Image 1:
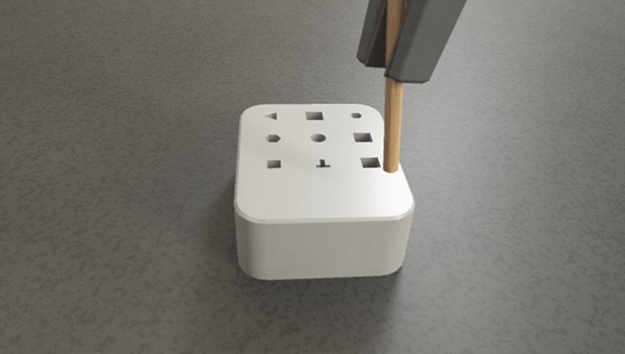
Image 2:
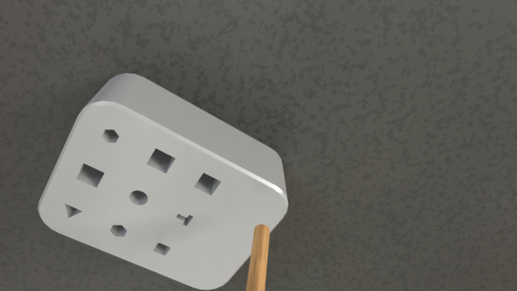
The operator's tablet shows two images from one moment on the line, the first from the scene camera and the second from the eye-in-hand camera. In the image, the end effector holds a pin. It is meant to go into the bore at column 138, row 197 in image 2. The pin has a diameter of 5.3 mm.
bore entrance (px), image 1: [318, 137]
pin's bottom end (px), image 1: [390, 170]
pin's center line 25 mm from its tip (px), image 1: [393, 99]
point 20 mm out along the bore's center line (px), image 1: [320, 93]
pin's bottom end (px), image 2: [262, 229]
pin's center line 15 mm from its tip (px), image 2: [258, 263]
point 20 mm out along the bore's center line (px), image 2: [122, 237]
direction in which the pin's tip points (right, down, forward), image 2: [0.09, -0.52, 0.85]
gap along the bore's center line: 11.9 mm
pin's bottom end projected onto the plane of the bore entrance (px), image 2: [261, 206]
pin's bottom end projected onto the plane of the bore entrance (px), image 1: [385, 198]
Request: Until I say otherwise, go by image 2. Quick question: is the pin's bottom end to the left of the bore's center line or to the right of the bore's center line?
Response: right
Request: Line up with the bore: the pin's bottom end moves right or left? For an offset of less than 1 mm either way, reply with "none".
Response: left
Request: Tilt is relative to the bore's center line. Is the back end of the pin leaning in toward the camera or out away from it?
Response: away
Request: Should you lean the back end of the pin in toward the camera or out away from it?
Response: toward
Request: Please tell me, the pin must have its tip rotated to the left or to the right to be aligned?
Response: To the left.
